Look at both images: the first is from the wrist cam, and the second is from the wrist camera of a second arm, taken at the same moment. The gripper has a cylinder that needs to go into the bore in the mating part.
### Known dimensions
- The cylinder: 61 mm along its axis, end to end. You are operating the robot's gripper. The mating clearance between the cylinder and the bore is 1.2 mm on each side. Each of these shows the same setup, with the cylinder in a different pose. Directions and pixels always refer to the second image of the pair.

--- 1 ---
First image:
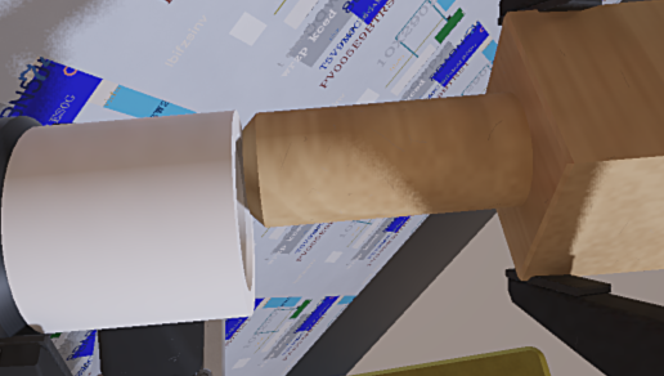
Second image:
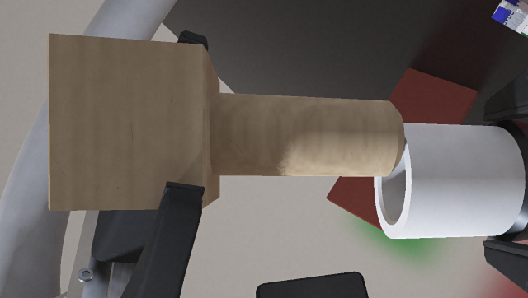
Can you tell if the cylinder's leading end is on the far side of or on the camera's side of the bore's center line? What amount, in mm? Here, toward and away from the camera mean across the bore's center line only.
Camera's side, 2.9 mm
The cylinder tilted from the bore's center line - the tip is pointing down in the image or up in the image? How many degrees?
0.0°
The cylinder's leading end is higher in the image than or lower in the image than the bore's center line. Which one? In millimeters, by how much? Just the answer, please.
Higher, 9.2 mm
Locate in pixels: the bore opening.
(390, 180)
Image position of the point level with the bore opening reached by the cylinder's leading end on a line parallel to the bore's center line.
(395, 139)

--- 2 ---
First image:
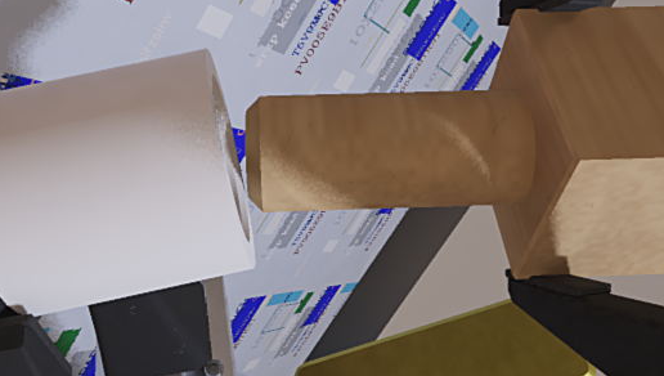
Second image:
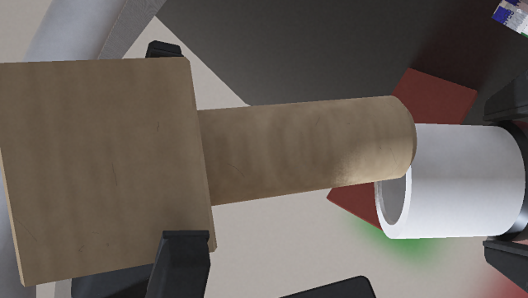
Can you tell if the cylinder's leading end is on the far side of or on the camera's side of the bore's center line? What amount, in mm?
Camera's side, 10.3 mm
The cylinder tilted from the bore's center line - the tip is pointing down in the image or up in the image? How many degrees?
Up, 7.7°
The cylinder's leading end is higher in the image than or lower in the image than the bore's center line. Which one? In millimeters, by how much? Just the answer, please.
Higher, 9.4 mm
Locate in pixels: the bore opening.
(390, 180)
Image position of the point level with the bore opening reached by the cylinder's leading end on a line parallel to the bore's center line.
(407, 136)
